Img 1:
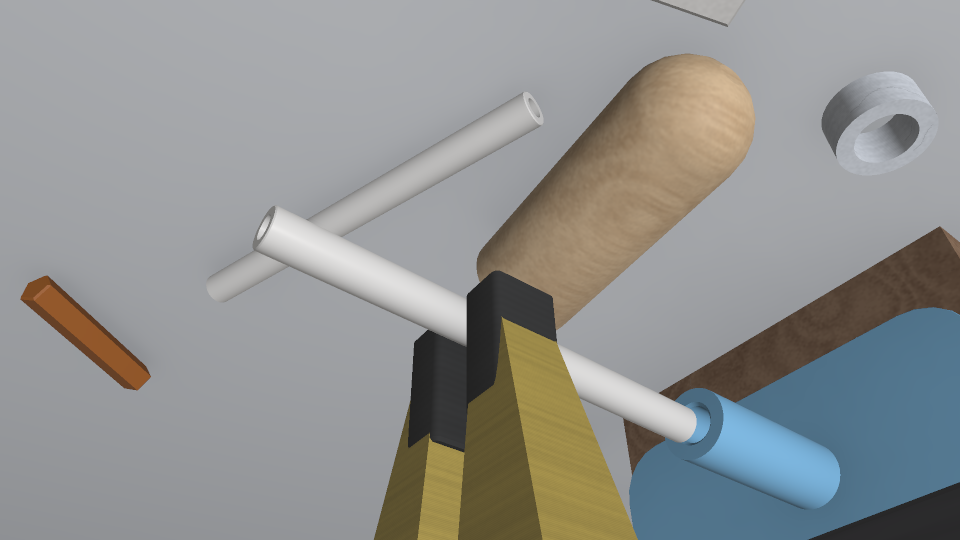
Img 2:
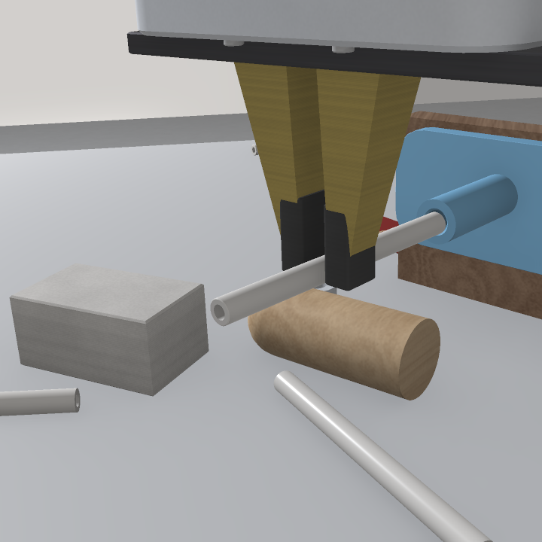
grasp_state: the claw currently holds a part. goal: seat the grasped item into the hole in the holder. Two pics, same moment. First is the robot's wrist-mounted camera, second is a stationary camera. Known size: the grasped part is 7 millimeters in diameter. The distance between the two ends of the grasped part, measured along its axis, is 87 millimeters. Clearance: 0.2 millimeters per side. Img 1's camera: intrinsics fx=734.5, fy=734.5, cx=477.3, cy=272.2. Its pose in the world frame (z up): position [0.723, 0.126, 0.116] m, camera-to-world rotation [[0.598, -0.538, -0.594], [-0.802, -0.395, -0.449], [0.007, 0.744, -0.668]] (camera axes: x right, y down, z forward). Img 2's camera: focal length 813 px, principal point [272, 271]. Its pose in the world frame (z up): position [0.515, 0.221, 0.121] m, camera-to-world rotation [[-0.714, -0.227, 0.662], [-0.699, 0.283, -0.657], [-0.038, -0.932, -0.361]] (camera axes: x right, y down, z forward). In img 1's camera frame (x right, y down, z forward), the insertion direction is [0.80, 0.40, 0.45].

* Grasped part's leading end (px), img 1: [681, 424]
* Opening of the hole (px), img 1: [692, 423]
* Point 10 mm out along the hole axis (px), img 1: [656, 407]
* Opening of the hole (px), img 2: [435, 222]
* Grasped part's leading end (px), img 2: [435, 223]
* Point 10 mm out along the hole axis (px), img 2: [416, 230]
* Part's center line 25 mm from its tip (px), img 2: [384, 244]
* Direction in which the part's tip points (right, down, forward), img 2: [0.71, -0.28, 0.64]
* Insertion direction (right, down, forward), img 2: [0.70, -0.28, 0.66]
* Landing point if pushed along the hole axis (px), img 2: [439, 221]
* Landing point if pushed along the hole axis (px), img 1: [688, 427]

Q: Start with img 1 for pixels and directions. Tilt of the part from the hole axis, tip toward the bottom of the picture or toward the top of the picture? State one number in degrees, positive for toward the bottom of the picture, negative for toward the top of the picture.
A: +1

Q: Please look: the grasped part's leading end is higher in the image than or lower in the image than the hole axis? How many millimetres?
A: 1 mm lower

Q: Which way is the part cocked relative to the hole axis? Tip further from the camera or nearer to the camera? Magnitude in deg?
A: 1° further

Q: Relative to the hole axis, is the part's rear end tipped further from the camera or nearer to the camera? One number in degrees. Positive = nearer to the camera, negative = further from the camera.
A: +1

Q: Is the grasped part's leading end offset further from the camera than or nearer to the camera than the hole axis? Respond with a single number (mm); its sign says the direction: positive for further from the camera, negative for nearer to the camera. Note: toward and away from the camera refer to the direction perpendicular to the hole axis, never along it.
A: +1

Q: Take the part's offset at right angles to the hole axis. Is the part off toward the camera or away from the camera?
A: away from the camera
